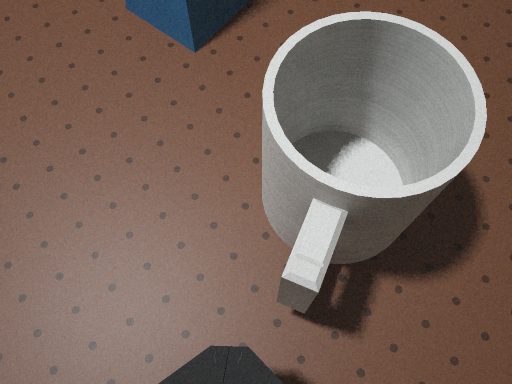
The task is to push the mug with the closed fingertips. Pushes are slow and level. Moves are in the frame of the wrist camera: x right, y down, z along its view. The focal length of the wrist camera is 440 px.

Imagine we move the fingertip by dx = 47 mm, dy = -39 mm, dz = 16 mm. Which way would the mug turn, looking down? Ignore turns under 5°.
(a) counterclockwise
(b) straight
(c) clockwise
a
